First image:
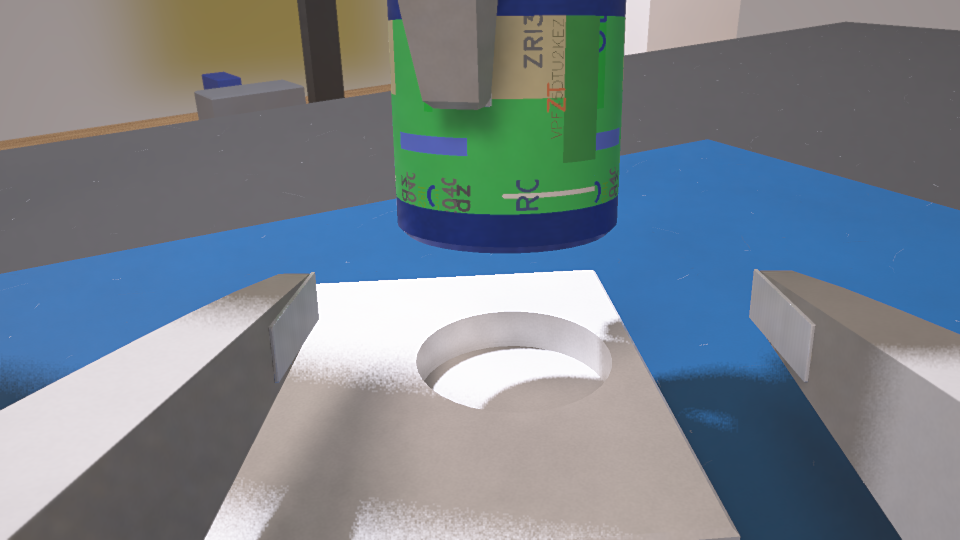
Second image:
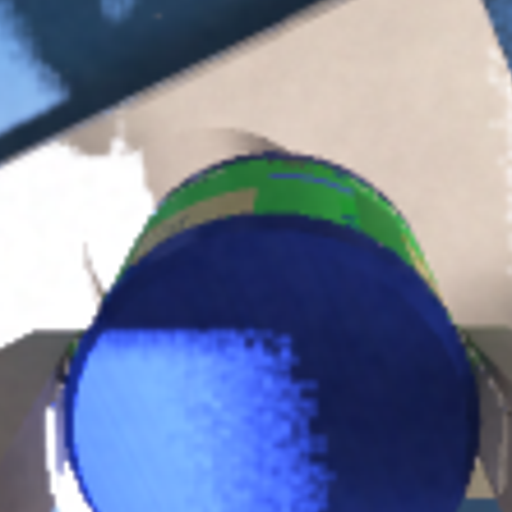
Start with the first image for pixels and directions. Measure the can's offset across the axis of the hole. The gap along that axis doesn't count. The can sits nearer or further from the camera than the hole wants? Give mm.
Nearer, 9.1 mm.

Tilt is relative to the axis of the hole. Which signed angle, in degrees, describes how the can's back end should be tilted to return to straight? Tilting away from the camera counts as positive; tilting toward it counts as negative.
-7°

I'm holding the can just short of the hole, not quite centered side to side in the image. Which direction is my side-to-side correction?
Rightward.

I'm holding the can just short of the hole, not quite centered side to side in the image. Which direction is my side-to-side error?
Leftward.

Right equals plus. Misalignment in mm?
-1.8 mm
